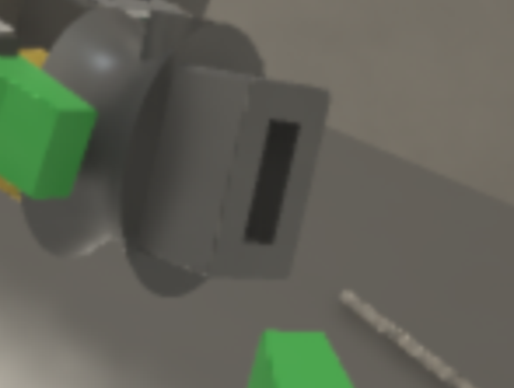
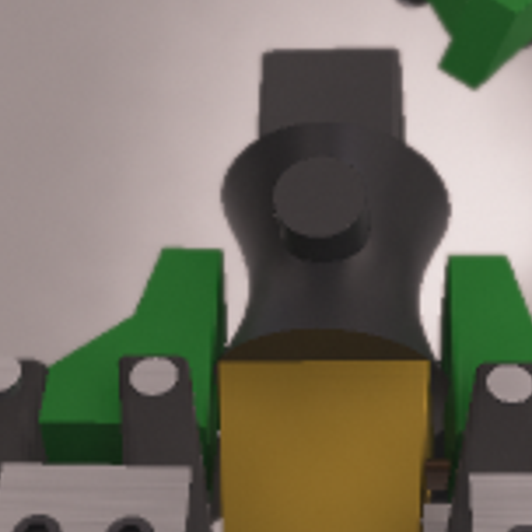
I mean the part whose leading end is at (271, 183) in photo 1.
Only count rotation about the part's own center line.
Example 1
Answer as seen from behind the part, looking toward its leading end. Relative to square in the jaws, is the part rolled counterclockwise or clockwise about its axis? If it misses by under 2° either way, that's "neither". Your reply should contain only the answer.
Counterclockwise

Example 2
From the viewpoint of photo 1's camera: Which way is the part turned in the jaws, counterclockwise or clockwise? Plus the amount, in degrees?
Clockwise, 5°

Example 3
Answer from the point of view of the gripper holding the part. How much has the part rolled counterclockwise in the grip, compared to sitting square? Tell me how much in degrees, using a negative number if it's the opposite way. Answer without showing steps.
5
